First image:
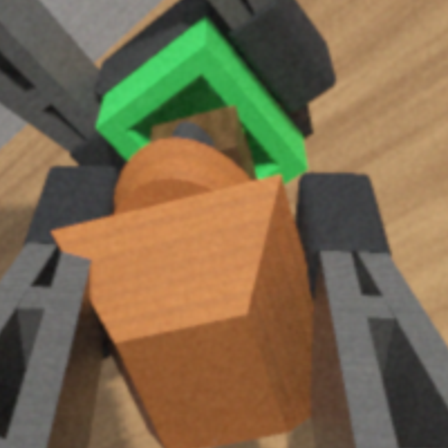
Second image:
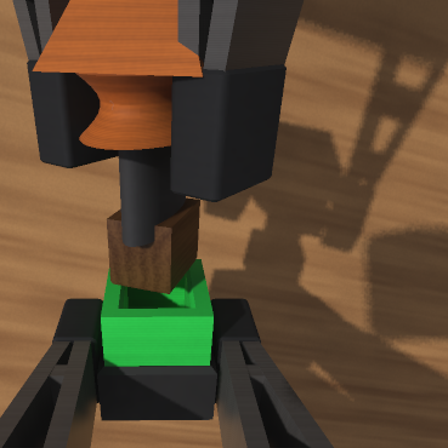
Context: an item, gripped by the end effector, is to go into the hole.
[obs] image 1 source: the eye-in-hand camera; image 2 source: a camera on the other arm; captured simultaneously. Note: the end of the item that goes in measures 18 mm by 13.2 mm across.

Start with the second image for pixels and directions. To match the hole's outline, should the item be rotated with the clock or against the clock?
against
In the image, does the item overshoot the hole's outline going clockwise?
Yes.
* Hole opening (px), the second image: (156, 284)
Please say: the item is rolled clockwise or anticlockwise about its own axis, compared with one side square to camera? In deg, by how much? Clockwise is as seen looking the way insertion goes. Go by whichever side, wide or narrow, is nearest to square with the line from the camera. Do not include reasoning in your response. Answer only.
21° clockwise
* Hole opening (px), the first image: (203, 148)
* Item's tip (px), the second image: (156, 271)
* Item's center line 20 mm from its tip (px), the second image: (155, 178)
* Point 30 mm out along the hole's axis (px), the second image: (156, 137)
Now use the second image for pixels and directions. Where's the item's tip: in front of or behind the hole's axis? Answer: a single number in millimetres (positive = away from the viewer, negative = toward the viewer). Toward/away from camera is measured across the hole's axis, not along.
1.8
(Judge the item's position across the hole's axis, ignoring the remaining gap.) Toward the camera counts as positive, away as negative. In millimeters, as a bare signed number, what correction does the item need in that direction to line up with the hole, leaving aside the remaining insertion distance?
1.8
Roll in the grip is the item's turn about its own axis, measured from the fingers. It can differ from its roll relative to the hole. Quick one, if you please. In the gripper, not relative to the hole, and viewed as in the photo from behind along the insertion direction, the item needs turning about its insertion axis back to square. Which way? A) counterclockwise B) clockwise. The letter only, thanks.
B
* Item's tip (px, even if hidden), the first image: (210, 163)
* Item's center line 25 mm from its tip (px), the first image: (208, 253)
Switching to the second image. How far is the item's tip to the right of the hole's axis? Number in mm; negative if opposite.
-0.1
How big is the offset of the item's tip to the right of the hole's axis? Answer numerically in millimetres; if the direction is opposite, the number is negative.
-0.1
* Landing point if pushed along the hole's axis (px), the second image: (156, 281)
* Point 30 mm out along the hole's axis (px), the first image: (199, 257)
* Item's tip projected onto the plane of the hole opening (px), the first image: (210, 156)
